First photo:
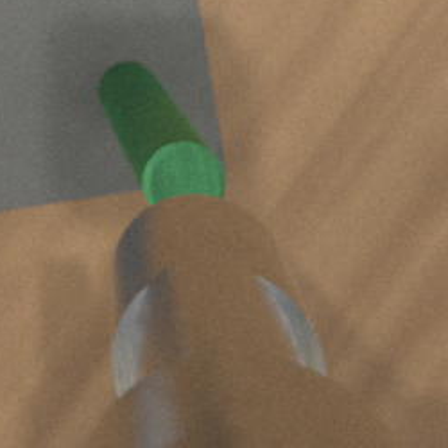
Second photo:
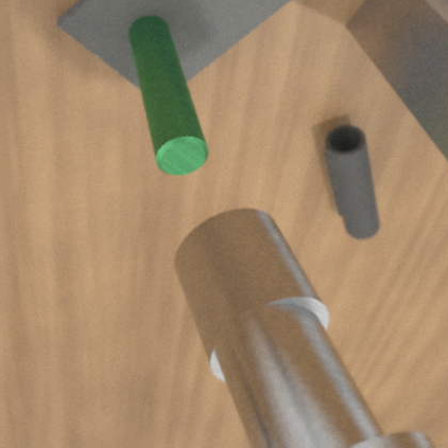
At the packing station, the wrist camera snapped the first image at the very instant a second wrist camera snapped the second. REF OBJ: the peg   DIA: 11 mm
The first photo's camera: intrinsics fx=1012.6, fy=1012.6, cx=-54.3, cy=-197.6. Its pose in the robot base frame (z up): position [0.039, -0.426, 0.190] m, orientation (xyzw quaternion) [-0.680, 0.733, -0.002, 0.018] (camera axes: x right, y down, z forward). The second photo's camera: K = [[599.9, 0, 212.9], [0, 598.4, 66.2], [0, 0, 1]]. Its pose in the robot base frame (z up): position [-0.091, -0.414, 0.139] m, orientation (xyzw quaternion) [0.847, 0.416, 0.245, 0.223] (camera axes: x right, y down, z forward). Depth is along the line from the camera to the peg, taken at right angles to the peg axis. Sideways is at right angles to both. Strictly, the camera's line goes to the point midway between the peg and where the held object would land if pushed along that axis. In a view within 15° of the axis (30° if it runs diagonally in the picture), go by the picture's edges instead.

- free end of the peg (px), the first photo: (185, 185)
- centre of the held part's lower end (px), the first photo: (199, 281)
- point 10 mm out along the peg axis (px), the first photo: (202, 214)
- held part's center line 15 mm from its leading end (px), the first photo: (213, 352)
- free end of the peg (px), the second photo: (183, 159)
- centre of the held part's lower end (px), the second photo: (226, 248)
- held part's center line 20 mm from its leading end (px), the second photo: (276, 353)
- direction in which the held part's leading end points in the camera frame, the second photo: [-0.34, -0.51, 0.79]
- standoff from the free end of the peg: 25.4 mm
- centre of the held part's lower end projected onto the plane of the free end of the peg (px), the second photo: (195, 146)
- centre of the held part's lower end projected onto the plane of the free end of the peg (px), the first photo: (156, 196)

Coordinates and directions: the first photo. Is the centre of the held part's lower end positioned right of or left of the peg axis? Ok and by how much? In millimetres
4.1 mm left

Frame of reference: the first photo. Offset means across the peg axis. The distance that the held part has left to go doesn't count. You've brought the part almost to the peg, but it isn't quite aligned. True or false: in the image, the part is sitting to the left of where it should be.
True

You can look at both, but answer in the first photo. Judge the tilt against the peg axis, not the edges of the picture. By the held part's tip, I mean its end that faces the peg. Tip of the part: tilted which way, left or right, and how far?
6.8° to the right
